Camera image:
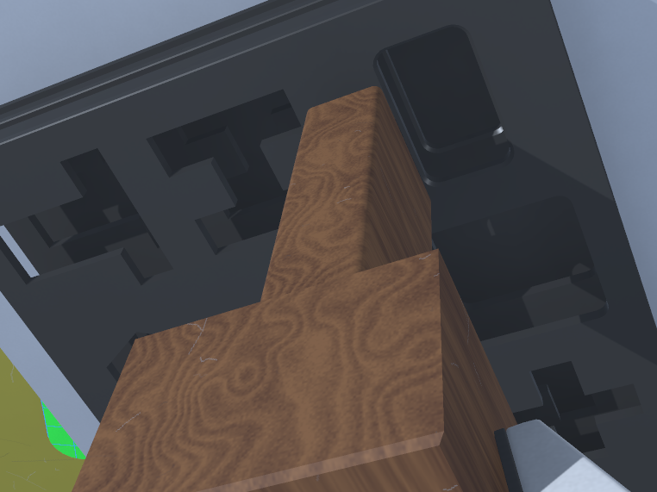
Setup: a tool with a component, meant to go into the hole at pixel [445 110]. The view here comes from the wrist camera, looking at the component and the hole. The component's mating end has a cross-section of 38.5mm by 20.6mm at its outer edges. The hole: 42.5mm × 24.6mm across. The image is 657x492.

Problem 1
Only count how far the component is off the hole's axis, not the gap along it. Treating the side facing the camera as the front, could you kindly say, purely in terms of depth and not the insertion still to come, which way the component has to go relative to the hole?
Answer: Toward the front

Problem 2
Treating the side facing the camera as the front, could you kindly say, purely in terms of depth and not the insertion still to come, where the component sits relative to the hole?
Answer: Behind it

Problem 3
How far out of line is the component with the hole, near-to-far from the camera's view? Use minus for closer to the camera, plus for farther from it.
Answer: +9 mm

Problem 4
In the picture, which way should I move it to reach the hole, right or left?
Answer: right
